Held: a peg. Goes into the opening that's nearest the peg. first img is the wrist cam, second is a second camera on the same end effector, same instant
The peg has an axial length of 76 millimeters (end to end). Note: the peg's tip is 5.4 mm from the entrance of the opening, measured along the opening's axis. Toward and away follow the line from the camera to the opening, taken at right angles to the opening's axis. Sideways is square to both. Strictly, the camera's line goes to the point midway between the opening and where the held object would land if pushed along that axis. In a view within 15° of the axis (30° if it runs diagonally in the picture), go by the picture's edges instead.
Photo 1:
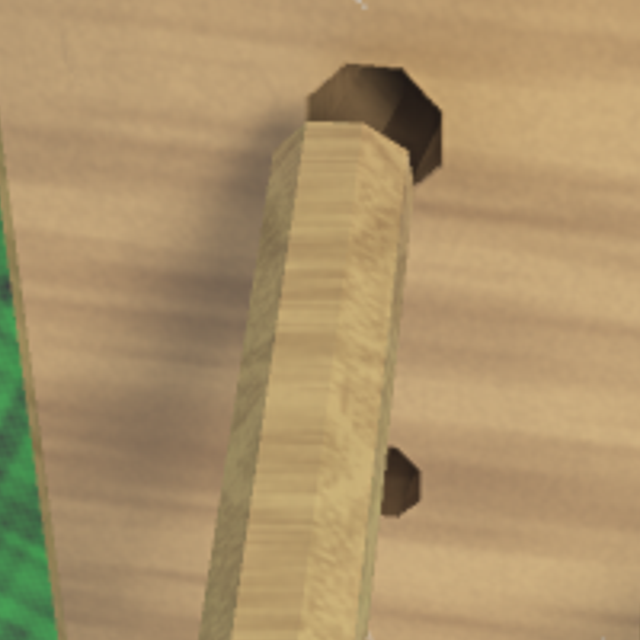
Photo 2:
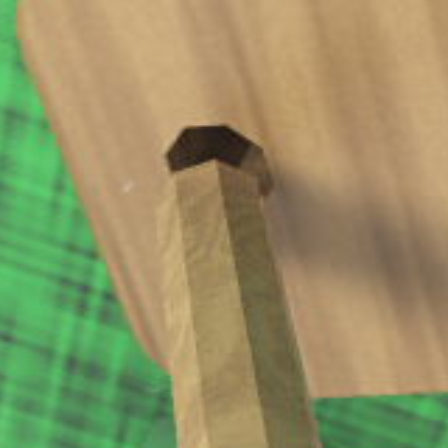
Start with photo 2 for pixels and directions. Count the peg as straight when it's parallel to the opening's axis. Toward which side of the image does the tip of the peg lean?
Left
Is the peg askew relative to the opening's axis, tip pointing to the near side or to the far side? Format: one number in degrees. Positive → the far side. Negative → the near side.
20
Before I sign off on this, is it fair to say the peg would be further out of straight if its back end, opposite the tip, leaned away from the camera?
No
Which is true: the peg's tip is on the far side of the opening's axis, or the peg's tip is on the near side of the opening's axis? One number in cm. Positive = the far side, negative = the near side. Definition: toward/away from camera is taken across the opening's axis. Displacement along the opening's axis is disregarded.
0.0
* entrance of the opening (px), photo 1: (374, 131)
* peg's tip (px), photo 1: (345, 167)
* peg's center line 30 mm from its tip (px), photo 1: (300, 508)
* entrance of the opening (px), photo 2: (219, 170)
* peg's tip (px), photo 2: (211, 209)
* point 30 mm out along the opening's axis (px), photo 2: (113, 361)
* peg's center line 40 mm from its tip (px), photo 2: (245, 413)
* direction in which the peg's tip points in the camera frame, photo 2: [-0.28, -0.42, 0.86]
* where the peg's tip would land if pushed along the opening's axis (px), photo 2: (228, 178)
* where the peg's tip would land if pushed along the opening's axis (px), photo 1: (362, 138)
